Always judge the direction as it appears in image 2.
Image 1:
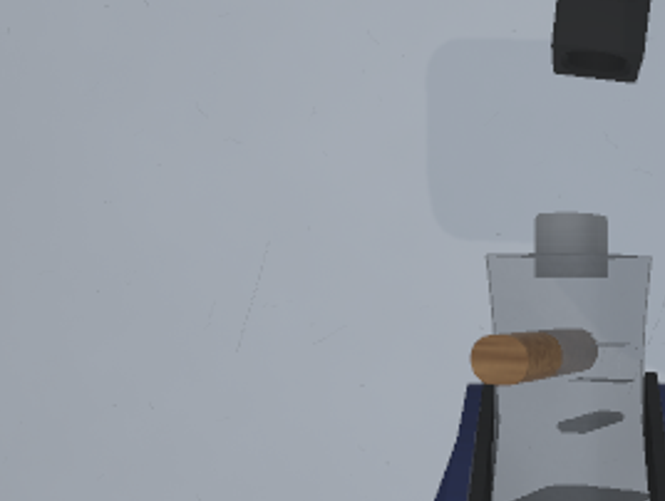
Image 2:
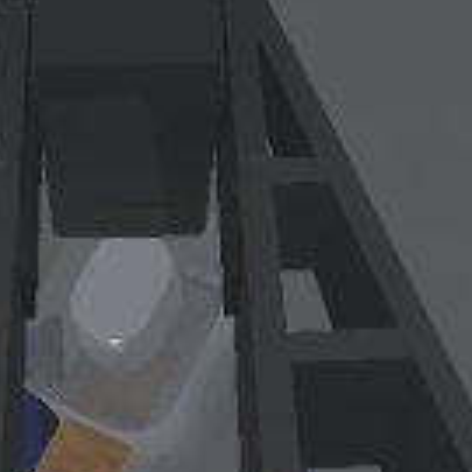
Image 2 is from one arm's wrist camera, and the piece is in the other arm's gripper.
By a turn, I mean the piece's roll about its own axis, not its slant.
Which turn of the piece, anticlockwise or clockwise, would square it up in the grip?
anticlockwise
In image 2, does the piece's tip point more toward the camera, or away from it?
toward
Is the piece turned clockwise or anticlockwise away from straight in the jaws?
clockwise
